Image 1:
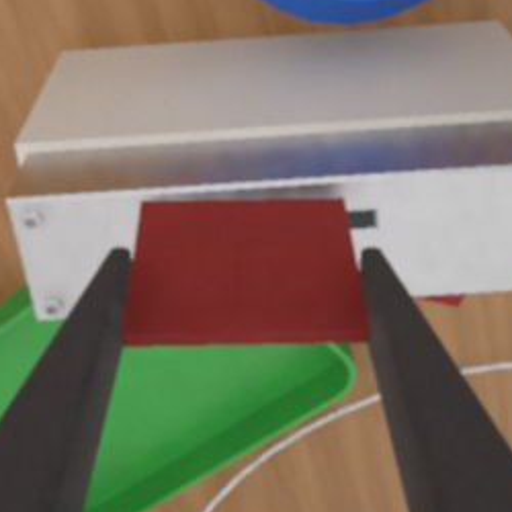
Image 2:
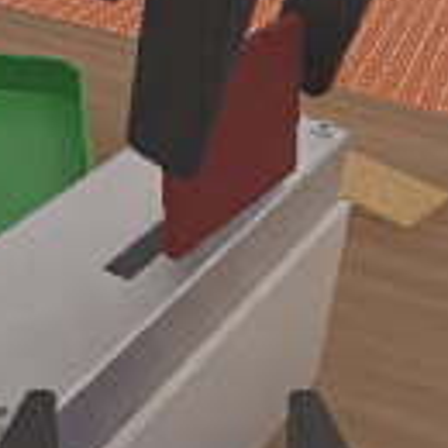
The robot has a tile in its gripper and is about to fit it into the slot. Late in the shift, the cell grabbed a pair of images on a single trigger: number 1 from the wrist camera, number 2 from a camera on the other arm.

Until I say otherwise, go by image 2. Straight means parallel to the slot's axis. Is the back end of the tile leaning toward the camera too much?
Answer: No

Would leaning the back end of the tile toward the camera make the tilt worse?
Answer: No

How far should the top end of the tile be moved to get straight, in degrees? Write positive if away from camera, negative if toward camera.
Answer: -3°

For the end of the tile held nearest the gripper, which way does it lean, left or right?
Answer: left

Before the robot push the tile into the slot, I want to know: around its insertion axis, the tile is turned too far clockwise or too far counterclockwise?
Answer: Too far clockwise

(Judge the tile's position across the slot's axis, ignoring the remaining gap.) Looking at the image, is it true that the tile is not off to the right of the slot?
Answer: No

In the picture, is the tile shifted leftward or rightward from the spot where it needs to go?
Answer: It's shifted rightward.

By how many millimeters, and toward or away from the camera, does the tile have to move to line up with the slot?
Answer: 2.5 mm toward the camera.
